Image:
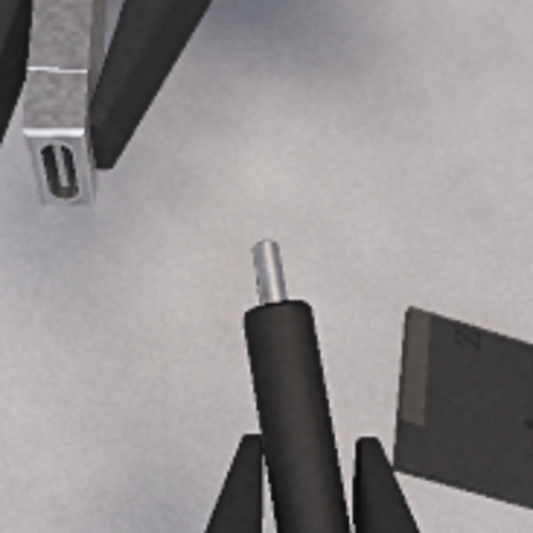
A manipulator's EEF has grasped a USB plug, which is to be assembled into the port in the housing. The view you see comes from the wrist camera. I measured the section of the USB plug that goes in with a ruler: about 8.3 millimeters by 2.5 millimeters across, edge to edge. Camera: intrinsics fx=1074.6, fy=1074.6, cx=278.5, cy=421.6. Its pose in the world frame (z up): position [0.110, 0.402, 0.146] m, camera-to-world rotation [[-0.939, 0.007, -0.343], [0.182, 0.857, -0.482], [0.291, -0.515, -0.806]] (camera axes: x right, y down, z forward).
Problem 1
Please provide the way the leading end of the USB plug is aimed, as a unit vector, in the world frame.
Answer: [0.07, -0.95, 0.29]
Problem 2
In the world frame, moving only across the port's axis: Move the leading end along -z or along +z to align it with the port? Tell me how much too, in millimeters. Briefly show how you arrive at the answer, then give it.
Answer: Move right ≈ -20.5 mm, along [-0.97, 0.15, 0.18]
Move farther from the camera ≈ 4.2 mm, along [-0.20, -0.08, -0.98]
z: -20.5 × 0.18 + 4.2 × -0.98 = -7.8 mm
=> -z, 7.8 mm
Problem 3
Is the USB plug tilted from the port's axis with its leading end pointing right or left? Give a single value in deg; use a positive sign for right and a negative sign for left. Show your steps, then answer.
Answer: Leading end at (265, 255)
20 mm back along its center line: (299, 457)
If it were straight, that would be at (271, 443)
The difference has a component of 34.6 px right
At about 10.96 px/mm, that's 34.6 / 10.96 = 3.2 mm
Its tail end leans asin(3.2 / 20) = 9° that way, so its leading end points left
=> -9
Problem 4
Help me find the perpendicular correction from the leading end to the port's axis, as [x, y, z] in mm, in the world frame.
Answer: [19.1, -3.3, -7.8]
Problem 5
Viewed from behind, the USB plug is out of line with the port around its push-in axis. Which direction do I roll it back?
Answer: Clockwise
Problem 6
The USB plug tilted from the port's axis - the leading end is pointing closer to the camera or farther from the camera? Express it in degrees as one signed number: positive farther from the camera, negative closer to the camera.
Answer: -13
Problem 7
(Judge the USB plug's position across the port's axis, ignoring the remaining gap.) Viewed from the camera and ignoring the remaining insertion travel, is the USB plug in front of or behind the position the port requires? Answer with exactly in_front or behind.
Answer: in_front
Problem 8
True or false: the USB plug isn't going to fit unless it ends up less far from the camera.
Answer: False
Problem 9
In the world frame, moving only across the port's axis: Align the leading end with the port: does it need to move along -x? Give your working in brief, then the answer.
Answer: Move right ≈ -20.5 mm, along [-0.97, 0.15, 0.18]
Move farther from the camera ≈ 4.2 mm, along [-0.20, -0.08, -0.98]
x: -20.5 × -0.97 + 4.2 × -0.2 = 19.0 mm
=> no
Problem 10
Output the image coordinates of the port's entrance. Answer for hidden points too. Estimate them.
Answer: (60, 172)
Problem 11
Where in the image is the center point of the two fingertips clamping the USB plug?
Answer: (308, 465)
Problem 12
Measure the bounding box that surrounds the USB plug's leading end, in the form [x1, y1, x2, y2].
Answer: [251, 239, 279, 270]
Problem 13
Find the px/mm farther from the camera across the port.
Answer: 6.3
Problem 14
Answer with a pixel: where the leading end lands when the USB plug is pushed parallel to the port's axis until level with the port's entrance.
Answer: (262, 155)
